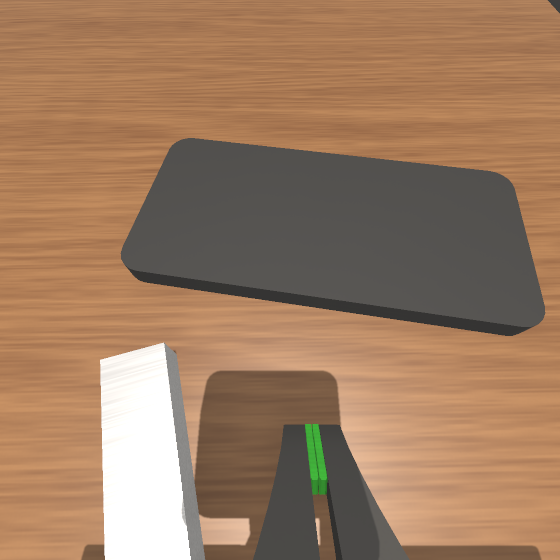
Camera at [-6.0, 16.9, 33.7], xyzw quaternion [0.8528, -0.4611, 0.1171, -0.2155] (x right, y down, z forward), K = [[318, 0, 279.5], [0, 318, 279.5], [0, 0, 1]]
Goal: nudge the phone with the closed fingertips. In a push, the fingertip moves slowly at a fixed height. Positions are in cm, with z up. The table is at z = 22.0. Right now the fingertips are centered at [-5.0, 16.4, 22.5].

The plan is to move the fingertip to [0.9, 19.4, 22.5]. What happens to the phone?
It slides along with almost no turn.

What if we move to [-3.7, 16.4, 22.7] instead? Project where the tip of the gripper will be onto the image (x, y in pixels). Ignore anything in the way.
[332, 393]

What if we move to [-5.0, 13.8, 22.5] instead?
[386, 483]
